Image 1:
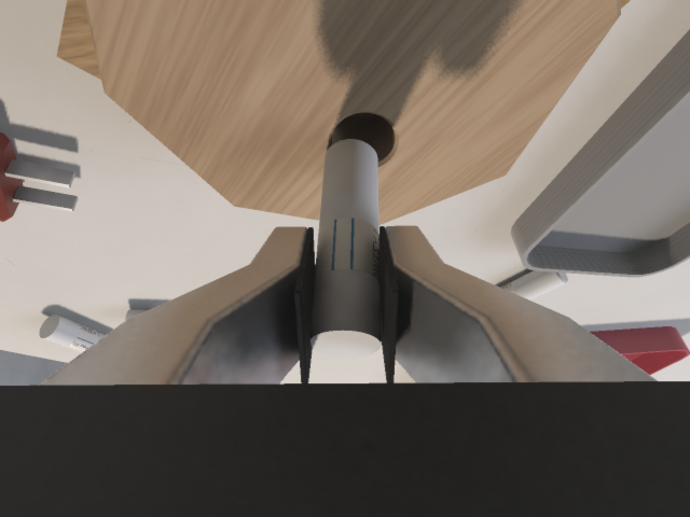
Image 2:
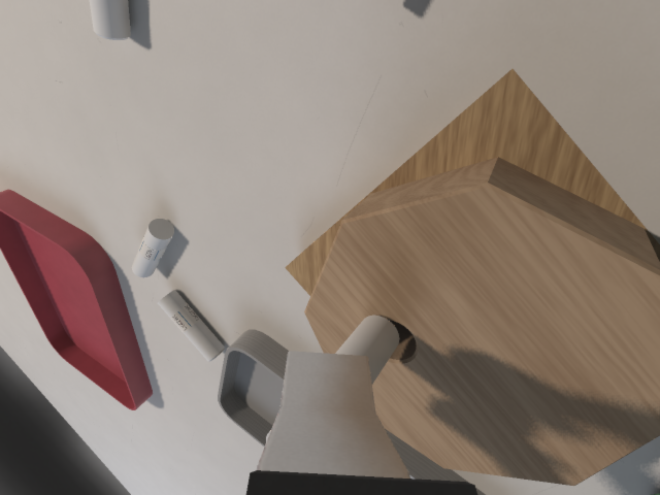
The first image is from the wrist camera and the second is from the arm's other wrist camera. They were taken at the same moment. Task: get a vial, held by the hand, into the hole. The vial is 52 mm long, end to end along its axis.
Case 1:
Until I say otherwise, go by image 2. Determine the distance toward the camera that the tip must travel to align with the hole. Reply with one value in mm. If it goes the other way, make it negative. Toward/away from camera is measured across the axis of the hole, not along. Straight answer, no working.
-2.3
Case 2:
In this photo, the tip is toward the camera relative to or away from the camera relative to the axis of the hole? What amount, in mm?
toward, 2.3 mm
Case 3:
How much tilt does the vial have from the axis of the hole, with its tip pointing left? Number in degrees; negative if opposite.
-5
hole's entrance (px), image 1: (363,142)
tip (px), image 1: (351,157)
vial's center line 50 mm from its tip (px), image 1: (345,333)
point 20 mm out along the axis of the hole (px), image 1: (366,196)
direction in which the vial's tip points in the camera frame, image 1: [0.03, -0.83, 0.55]
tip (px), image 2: (380,331)
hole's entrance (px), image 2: (391,342)
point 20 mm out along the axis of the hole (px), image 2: (370,384)
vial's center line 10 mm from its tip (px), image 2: (368,349)
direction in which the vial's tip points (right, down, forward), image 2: [0.50, -0.38, 0.78]
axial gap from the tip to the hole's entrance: 0.7 mm
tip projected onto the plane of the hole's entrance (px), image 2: (381,330)
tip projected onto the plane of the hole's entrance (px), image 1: (351,156)
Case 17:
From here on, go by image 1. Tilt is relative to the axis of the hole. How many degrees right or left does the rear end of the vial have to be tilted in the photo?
2° right.
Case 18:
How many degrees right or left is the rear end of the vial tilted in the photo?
2° left.
